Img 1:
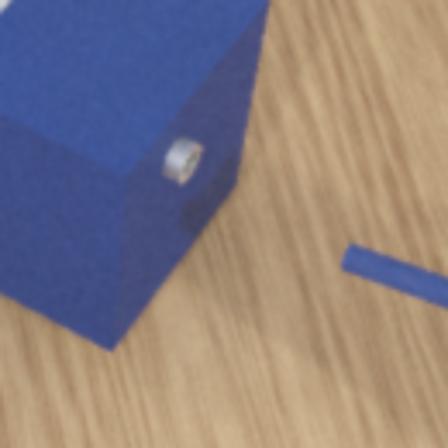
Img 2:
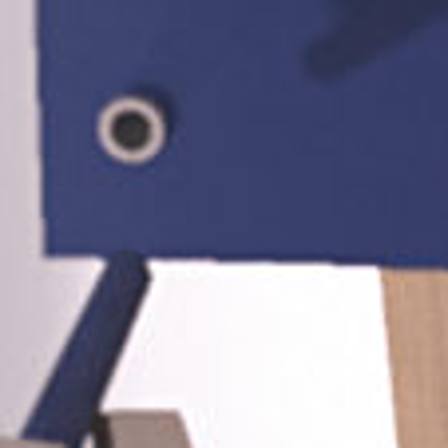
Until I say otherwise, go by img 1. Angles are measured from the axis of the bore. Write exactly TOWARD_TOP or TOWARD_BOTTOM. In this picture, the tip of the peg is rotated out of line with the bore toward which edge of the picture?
TOWARD_BOTTOM

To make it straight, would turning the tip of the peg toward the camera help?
Yes

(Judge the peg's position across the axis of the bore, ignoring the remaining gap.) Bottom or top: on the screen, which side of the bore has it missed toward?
bottom
